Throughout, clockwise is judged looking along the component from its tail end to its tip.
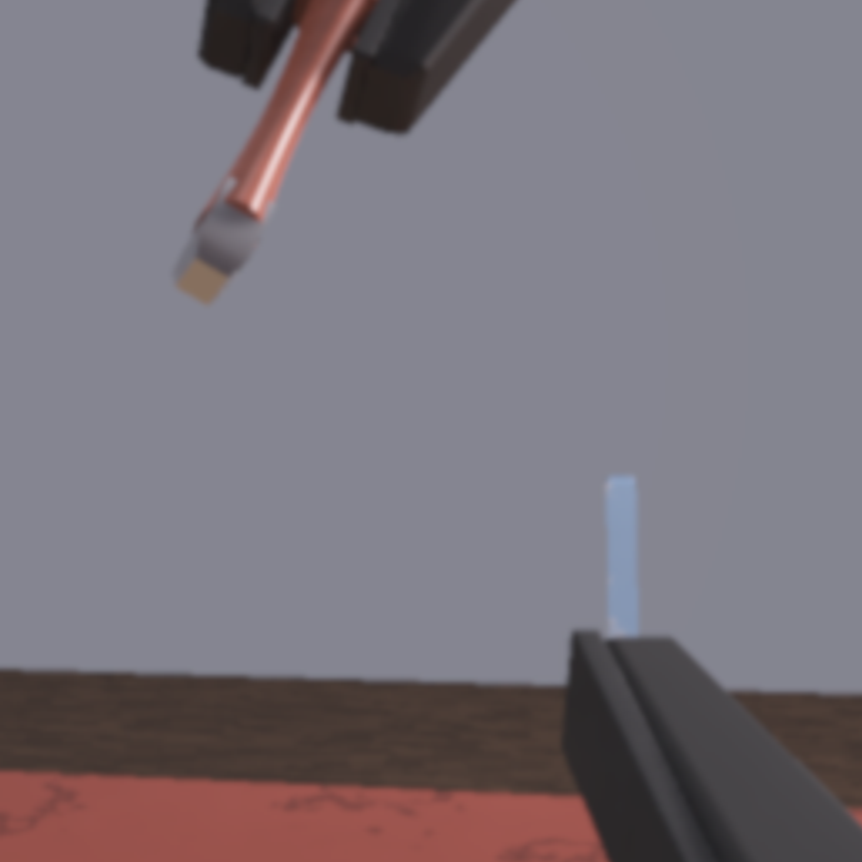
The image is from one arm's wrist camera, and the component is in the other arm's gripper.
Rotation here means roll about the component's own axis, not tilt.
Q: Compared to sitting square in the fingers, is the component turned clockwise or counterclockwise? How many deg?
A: counterclockwise, 16 degrees
